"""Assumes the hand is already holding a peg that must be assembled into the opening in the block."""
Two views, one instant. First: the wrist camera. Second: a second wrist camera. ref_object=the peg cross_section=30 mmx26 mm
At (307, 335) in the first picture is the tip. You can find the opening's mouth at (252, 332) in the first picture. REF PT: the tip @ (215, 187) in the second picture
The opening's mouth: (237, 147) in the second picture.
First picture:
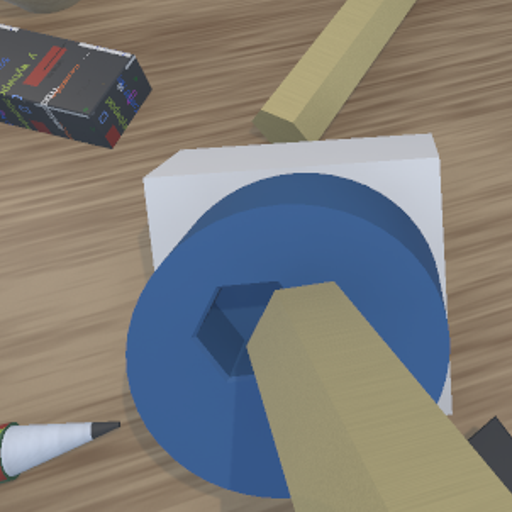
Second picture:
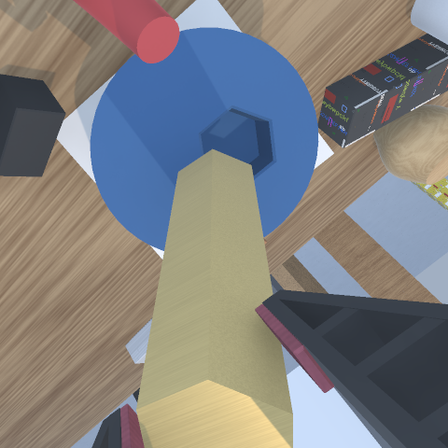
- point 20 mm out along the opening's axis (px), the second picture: (250, 152)
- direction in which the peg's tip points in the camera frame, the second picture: [0.18, -0.48, 0.86]
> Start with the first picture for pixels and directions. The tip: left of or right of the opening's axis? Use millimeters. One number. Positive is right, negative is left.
14.0
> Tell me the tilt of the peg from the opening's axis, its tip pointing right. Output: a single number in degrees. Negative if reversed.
-14
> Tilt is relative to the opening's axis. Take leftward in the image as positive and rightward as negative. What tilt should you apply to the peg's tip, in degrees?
-14°
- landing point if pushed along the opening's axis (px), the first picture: (312, 313)
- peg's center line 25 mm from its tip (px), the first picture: (327, 372)
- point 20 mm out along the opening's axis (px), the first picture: (236, 371)
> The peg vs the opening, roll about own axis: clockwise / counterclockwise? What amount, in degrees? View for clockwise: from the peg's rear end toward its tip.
2 degrees clockwise
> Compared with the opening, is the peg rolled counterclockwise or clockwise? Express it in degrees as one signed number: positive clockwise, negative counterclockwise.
2
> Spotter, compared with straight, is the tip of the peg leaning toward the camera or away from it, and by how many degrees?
Away from the camera, 12°
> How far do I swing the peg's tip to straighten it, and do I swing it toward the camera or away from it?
12°, toward the camera
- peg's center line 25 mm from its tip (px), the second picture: (215, 219)
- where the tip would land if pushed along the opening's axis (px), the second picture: (210, 182)
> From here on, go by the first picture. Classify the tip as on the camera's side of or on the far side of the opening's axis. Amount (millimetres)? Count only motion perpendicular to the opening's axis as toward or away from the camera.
9.4 mm to the camera's side
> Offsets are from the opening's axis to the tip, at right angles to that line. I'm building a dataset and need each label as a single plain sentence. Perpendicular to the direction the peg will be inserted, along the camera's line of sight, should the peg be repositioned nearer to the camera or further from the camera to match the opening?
It should be repositioned further from the camera.
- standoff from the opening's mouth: 12.4 mm
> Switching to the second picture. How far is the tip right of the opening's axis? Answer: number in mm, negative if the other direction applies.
-10.0
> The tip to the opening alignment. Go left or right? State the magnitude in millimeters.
10.0 mm right
